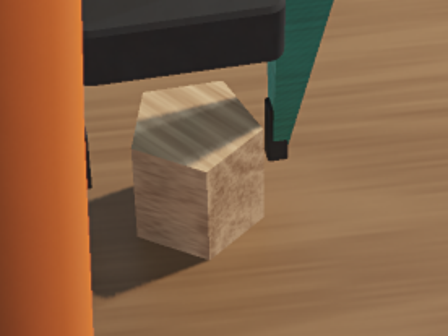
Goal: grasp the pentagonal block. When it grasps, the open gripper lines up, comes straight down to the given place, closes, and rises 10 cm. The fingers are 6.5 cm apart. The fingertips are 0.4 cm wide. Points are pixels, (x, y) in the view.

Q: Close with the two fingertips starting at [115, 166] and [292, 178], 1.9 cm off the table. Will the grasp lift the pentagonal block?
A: Yes
